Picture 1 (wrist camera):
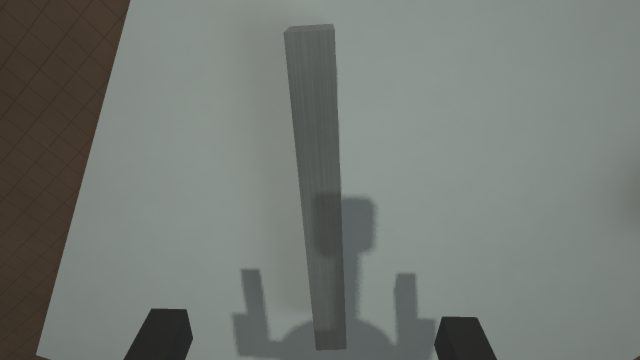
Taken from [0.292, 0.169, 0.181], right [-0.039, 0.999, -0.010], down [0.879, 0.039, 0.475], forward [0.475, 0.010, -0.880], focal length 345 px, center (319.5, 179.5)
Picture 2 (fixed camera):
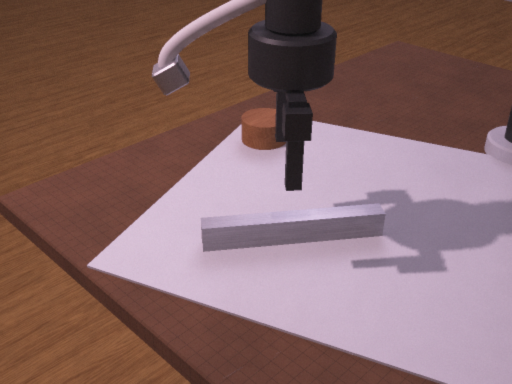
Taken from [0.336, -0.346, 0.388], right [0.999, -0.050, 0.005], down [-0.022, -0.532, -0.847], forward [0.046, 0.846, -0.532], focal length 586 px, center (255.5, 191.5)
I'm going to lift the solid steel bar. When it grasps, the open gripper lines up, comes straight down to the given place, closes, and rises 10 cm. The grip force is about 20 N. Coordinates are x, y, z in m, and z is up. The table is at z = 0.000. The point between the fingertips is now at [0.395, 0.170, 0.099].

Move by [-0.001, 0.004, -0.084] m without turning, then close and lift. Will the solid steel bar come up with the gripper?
Yes

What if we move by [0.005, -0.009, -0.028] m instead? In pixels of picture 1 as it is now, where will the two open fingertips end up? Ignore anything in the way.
[193, 276] and [395, 282]

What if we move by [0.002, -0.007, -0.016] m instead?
[187, 291] and [408, 298]

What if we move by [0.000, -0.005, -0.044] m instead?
[211, 242] and [398, 248]

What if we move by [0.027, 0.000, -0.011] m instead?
[208, 343] and [416, 349]
